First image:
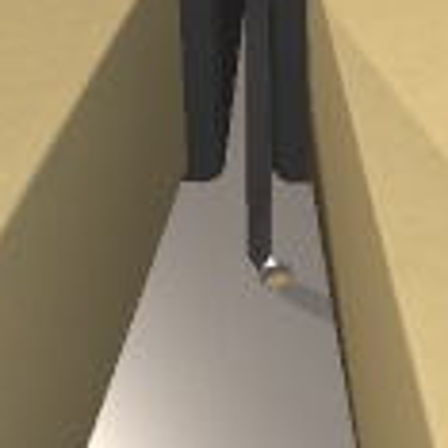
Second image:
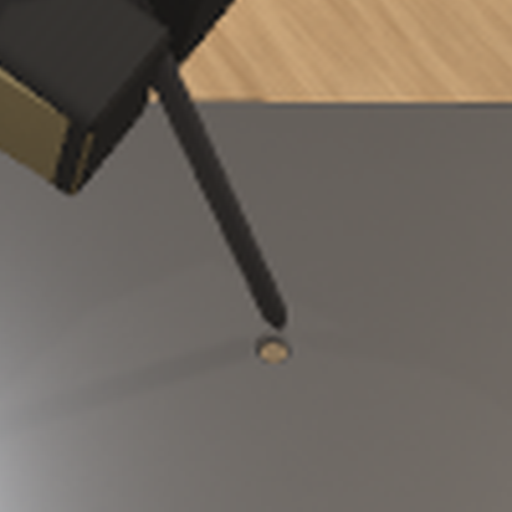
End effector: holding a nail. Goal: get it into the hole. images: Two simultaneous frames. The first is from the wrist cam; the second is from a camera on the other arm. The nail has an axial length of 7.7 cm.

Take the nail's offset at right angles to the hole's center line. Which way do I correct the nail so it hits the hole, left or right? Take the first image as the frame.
right
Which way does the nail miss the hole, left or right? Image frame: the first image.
left
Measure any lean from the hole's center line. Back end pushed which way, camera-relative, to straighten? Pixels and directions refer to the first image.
Away from the camera.
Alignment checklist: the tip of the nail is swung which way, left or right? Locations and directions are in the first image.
left
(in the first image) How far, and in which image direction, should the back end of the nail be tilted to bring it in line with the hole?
8° to the left
